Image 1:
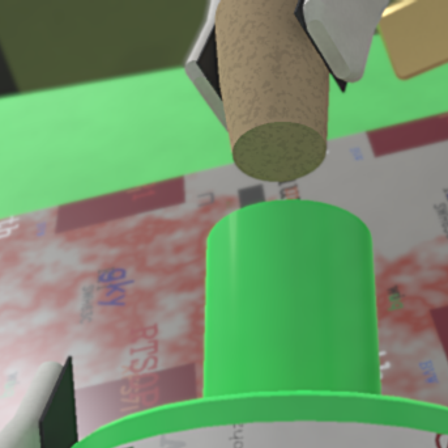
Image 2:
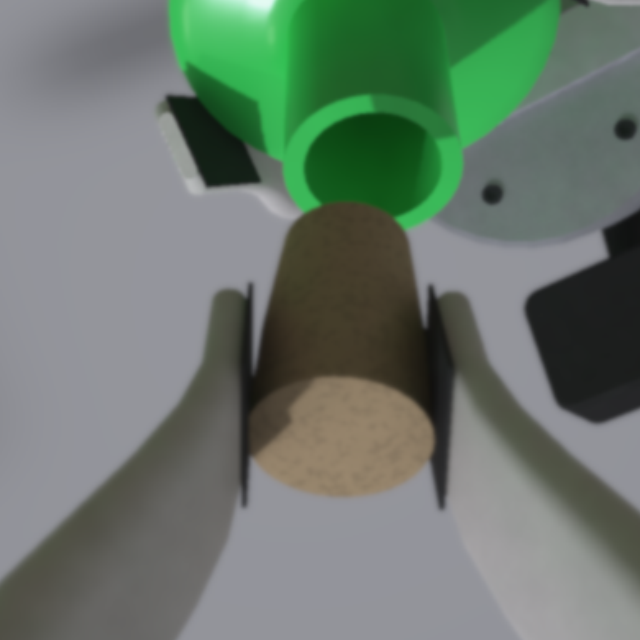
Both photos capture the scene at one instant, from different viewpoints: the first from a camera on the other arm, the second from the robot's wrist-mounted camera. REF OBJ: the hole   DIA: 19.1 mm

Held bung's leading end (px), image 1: (279, 153)
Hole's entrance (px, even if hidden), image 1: (289, 246)
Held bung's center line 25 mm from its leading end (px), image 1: (272, 39)
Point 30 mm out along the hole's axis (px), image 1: (286, 87)
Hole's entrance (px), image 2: (372, 168)
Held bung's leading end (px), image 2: (346, 250)
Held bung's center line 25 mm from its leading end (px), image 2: (340, 404)
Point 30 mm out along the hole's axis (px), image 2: (382, 324)
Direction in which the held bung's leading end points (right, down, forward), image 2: [0.06, -0.70, 0.71]
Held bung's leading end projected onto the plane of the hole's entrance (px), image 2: (342, 144)
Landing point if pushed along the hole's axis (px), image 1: (280, 265)
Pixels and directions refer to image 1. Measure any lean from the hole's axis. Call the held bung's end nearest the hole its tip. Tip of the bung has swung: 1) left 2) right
2
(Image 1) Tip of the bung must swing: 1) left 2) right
1
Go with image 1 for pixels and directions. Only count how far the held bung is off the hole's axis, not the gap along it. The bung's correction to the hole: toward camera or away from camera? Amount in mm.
Toward camera, 5.8 mm.
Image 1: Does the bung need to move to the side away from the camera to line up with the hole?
No
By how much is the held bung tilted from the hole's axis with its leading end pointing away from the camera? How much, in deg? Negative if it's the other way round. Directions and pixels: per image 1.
-2
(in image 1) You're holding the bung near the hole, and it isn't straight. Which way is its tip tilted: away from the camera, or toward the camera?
toward
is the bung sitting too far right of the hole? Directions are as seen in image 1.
no
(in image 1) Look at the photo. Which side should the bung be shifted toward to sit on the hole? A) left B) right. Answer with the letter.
B
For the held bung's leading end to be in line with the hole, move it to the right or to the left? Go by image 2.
Right
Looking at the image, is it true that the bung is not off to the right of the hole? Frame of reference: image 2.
Yes
